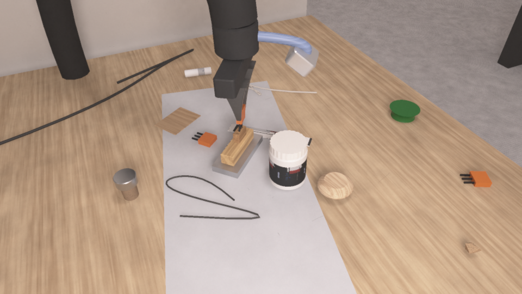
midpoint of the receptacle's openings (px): [239, 130]
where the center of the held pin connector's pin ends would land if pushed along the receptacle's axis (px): [240, 130]
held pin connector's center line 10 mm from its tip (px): [240, 123]
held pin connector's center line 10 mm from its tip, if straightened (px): [240, 124]
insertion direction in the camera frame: [0.02, 0.76, 0.65]
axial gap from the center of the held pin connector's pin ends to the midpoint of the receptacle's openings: 2.8 mm
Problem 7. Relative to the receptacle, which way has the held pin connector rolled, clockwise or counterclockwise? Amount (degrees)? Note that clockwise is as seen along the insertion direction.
Hard to tell from this view: somewhere between 7° counterclockwise and 40° counterclockwise. A closer look or another angle would help.
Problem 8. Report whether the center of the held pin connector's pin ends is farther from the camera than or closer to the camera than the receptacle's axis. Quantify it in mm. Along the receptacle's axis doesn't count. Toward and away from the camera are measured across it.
Can't tell exactly from this view: probably between 7.0 mm closer and 5.0 mm farther. I'd look again from closer, or from another side.
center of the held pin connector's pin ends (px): [240, 129]
